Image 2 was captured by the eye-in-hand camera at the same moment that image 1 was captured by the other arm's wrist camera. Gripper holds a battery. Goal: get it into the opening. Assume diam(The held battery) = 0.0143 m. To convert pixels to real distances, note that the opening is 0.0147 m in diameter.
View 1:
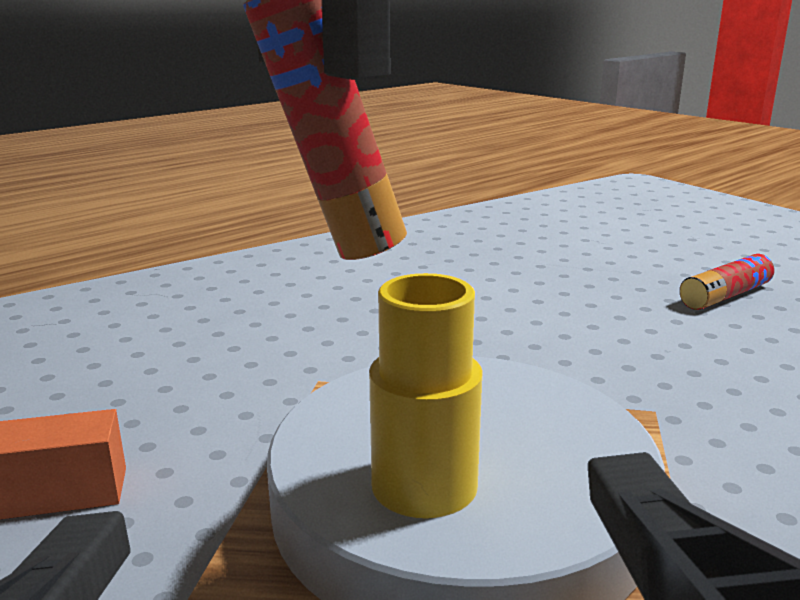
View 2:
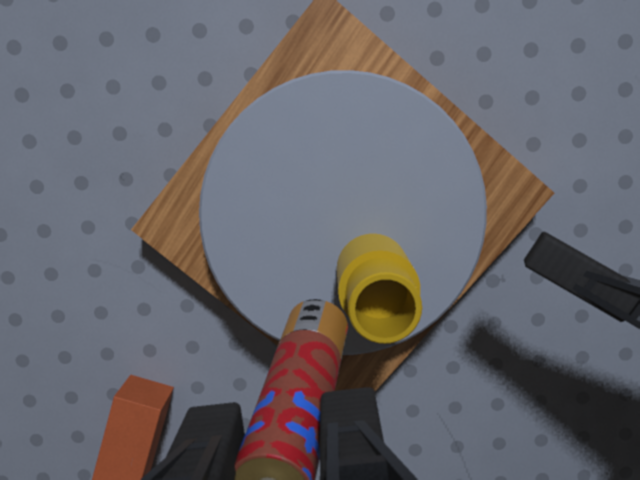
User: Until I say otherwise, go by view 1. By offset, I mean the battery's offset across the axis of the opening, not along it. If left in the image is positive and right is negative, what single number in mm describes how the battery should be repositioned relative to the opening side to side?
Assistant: -10.1 mm
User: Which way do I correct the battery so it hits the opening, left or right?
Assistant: right
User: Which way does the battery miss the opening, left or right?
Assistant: left
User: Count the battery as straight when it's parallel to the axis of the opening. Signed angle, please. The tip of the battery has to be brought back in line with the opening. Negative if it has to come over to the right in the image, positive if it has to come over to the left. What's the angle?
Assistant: 18°
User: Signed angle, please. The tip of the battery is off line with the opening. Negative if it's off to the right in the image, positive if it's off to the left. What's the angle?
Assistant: -18°
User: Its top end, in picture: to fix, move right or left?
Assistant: right
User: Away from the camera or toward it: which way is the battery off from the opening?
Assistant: away
